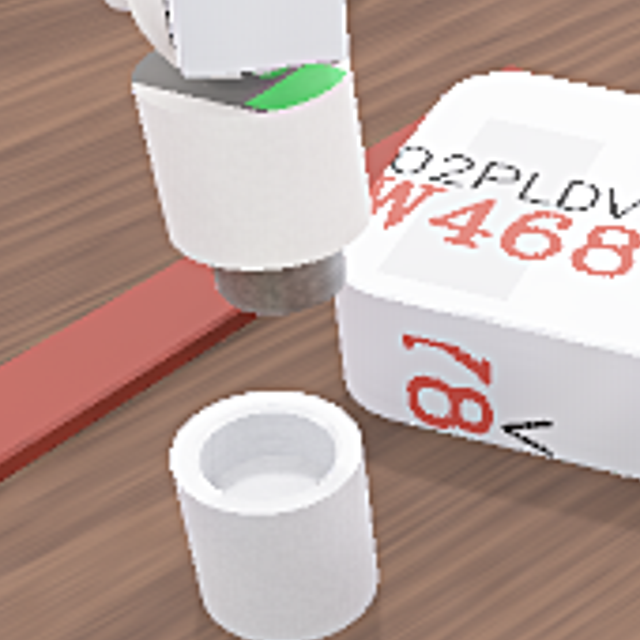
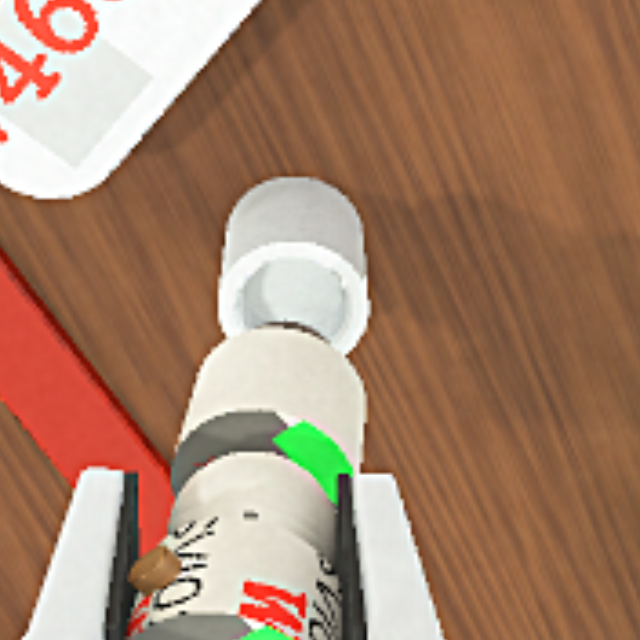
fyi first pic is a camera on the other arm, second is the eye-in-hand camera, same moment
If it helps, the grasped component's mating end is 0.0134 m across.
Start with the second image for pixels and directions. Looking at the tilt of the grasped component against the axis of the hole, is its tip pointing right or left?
Right
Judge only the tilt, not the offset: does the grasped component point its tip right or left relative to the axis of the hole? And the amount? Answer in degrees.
Right, 5.5°
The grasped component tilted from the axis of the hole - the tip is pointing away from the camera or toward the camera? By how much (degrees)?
Toward, 1.3°
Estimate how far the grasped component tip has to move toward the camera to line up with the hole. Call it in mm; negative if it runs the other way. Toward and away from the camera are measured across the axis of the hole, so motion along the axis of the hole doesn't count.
-4.7
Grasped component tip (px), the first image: (283, 282)
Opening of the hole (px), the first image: (267, 450)
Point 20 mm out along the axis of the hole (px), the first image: (240, 301)
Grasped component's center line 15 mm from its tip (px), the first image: (256, 144)
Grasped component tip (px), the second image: (287, 365)
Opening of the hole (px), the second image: (293, 308)
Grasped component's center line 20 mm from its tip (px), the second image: (266, 472)
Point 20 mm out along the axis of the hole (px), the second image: (291, 392)
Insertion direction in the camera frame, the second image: [0.05, -0.35, 0.93]
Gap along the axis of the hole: 20.9 mm
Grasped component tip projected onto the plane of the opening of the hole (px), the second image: (289, 278)
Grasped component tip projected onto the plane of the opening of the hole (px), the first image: (307, 438)
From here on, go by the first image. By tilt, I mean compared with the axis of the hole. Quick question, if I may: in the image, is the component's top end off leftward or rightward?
It is off 2.0° leftward.
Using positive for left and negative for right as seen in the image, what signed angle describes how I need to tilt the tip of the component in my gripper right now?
2.0°
